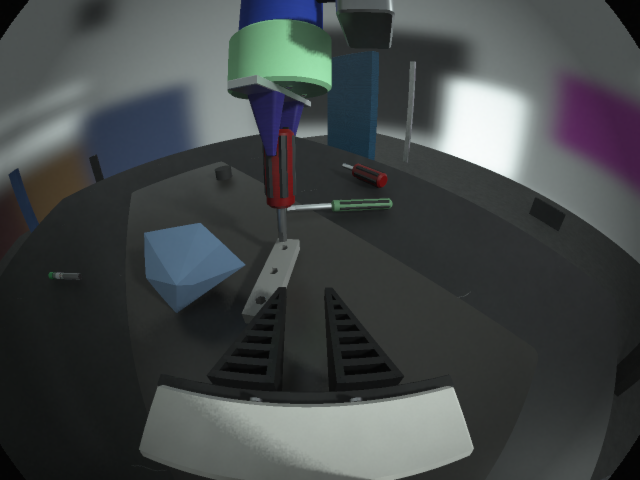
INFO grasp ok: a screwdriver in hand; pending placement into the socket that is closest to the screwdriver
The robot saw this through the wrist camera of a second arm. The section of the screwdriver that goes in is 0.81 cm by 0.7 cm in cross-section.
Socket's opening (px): (283, 247)
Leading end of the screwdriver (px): (282, 240)
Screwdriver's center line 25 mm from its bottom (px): (281, 214)
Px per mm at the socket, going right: 1.1
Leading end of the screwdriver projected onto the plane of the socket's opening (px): (283, 245)
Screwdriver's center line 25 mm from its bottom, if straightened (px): (280, 216)

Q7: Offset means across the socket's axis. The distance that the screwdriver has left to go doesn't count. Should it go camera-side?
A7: Yes.

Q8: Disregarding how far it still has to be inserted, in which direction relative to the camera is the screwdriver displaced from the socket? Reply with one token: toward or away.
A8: away

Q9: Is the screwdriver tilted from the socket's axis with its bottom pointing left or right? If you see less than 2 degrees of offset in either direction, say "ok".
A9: Left

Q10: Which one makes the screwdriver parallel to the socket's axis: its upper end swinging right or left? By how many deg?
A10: 3 degrees left

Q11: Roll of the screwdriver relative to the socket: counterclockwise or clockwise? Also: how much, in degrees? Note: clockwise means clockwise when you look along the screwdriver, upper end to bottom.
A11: Can't tell exactly from this view: probably between 12 degrees clockwise and 32 degrees counterclockwise. I'd look again from closer, or from another side.

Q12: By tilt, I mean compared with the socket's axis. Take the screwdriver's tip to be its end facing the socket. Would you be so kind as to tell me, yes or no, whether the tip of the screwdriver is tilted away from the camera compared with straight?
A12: No

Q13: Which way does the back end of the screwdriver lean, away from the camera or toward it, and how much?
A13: Away from the camera, 10 degrees.
